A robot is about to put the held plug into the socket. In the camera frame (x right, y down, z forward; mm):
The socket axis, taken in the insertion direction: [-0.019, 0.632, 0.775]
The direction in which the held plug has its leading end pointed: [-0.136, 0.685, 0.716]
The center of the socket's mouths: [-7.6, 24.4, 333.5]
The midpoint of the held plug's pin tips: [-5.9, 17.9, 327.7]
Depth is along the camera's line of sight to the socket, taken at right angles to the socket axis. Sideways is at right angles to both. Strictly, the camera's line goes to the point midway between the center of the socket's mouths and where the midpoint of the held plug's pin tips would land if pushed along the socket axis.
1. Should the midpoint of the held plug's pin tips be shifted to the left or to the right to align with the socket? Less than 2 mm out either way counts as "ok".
ok
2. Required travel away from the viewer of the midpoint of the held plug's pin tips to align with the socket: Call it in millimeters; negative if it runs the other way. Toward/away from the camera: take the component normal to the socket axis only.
-1.4
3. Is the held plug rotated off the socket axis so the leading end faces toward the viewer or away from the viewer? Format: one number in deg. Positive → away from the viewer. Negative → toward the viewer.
-4
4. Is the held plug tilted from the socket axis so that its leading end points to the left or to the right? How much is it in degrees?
left, 7 degrees
